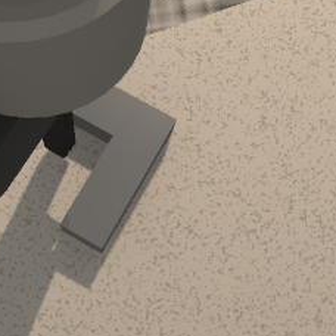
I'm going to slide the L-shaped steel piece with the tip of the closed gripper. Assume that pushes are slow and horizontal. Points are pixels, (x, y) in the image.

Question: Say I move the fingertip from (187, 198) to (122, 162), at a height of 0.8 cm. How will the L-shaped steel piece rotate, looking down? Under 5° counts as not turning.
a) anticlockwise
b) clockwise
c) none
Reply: c

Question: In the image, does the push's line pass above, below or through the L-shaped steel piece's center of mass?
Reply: Through it

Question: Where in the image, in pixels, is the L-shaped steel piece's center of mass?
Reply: (113, 155)
